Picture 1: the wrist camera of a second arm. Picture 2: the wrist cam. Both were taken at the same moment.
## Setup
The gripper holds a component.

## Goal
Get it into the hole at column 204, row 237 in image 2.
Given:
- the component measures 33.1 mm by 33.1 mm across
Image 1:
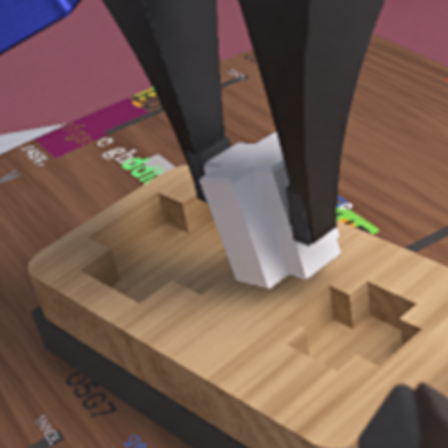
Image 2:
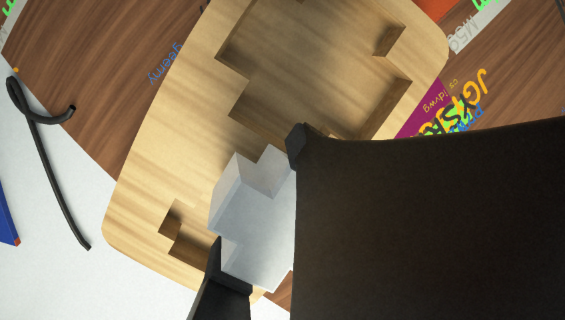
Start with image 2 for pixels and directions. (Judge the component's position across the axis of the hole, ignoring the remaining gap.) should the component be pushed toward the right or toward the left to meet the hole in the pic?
toward the left
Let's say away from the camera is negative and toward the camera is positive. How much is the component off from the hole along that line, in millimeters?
+28.7 mm
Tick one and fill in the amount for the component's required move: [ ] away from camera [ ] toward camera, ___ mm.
Away from camera, 28.7 mm
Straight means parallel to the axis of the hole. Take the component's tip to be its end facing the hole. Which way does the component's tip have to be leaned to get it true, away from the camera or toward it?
Toward
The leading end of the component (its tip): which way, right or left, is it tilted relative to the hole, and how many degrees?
Left, 5°
